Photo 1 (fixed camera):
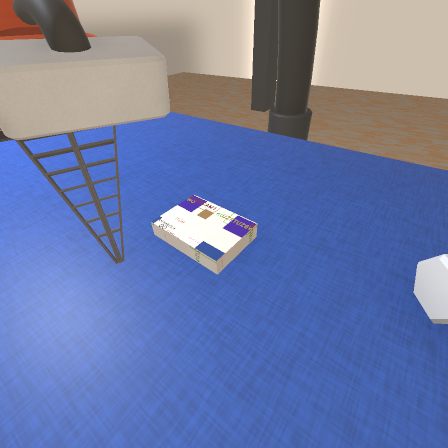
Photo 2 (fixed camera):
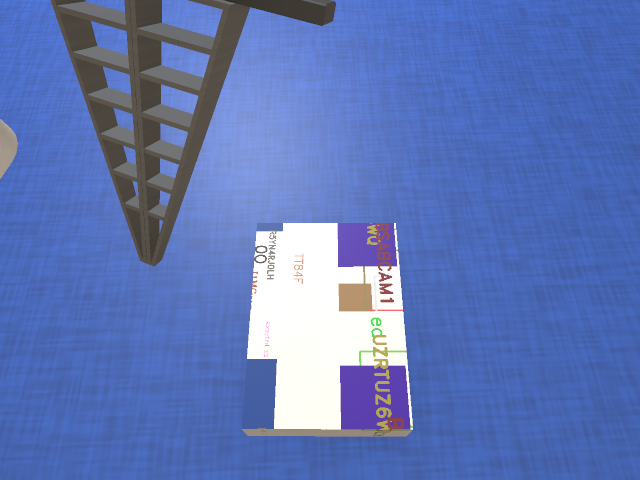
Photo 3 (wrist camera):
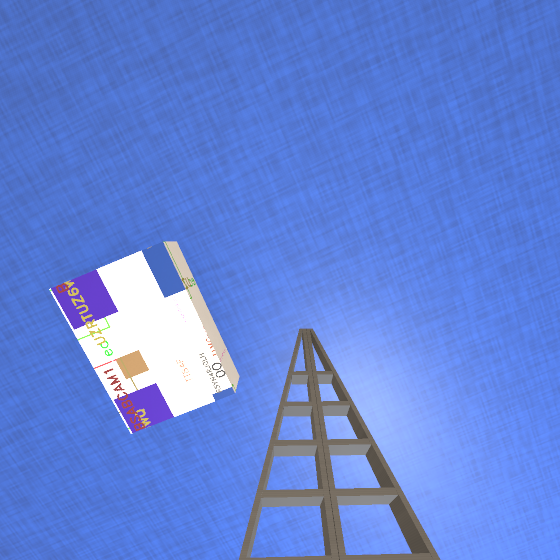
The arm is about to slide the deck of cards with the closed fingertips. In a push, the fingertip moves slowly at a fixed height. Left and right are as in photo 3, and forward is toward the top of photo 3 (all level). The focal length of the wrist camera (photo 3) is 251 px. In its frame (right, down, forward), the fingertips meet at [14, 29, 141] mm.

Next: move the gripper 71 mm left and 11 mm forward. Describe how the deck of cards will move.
It slides, and turns counterclockwise by about 10° (seen from above).
